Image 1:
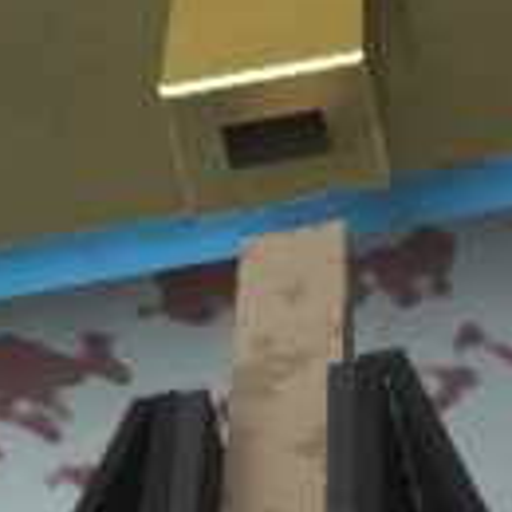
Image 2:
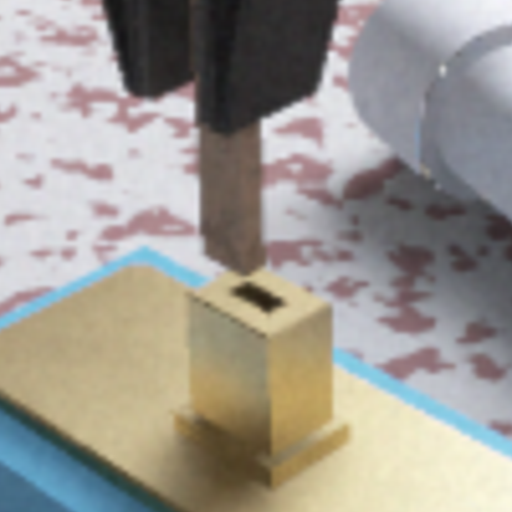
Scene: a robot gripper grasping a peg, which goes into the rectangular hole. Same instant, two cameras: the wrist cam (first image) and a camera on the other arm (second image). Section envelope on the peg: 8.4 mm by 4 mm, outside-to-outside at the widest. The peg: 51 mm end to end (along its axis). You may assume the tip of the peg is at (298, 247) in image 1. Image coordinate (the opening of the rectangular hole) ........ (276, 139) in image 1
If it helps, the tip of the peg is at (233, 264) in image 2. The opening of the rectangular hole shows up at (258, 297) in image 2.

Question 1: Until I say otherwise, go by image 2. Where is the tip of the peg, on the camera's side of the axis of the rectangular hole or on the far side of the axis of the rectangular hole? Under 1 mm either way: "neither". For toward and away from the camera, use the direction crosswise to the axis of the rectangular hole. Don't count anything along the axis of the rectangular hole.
camera's side
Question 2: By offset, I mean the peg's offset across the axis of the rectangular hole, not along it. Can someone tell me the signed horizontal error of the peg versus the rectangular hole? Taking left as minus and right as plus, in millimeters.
-3.3 mm
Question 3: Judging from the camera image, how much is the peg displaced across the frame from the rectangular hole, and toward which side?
3.3 mm toward the left
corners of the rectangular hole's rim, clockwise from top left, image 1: (219, 126), (322, 108), (333, 152), (230, 171)
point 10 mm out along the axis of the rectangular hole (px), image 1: (273, 204)
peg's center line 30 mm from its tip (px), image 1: (289, 487)
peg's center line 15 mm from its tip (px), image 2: (230, 168)
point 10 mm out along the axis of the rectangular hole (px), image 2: (256, 236)
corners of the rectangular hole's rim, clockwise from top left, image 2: (226, 291), (247, 280), (290, 302), (268, 314)
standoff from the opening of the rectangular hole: 0.0082 m
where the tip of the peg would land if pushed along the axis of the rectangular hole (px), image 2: (235, 314)
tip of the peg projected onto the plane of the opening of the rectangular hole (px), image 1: (300, 192)
